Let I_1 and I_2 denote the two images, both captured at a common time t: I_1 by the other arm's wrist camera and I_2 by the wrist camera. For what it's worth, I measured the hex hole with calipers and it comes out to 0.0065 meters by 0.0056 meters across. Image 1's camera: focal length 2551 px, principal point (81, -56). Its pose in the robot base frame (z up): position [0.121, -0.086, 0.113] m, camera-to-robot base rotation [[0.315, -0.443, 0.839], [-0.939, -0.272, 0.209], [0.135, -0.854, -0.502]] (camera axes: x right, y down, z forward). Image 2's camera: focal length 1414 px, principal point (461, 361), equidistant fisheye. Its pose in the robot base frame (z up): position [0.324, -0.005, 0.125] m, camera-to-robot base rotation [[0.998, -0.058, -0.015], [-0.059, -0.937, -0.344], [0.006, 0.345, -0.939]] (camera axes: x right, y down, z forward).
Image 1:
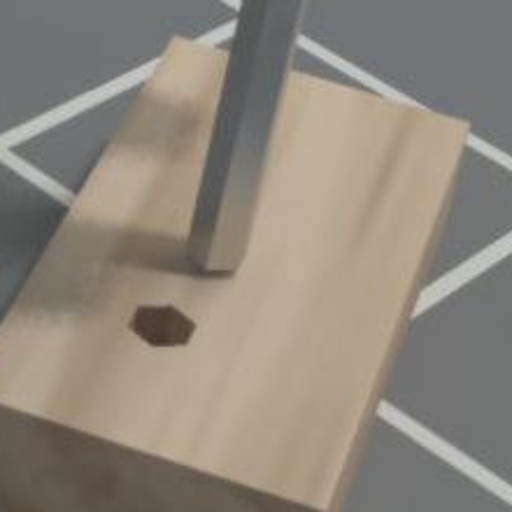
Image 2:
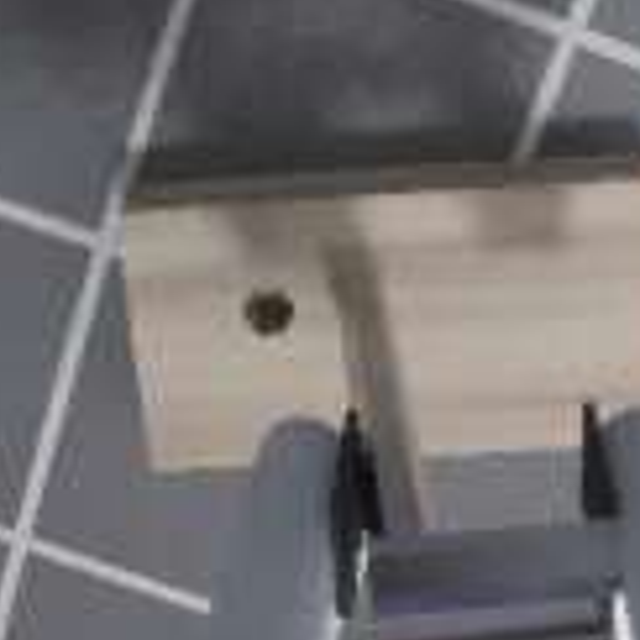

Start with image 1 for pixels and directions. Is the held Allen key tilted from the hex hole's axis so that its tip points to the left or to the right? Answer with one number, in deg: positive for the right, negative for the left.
-1
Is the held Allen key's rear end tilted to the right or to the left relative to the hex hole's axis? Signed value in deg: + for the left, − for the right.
-1
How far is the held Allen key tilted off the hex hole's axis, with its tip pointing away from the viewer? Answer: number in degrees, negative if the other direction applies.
-6
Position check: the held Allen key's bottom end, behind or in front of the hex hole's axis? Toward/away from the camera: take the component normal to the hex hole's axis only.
behind
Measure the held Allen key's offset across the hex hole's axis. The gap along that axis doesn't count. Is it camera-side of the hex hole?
No.
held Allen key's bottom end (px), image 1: (214, 258)
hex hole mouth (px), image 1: (162, 325)
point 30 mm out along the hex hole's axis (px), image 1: (216, 45)
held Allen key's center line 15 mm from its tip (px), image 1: (247, 117)
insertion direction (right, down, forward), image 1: [-0.14, 0.85, 0.50]
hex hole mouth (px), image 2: (268, 311)
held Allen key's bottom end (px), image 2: (365, 320)
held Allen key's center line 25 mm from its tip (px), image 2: (378, 399)
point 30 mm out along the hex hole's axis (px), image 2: (230, 408)
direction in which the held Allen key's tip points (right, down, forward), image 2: [-0.12, -0.34, 0.93]
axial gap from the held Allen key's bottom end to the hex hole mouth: 0.04 cm
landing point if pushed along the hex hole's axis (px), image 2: (365, 318)
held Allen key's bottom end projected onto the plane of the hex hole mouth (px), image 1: (213, 261)
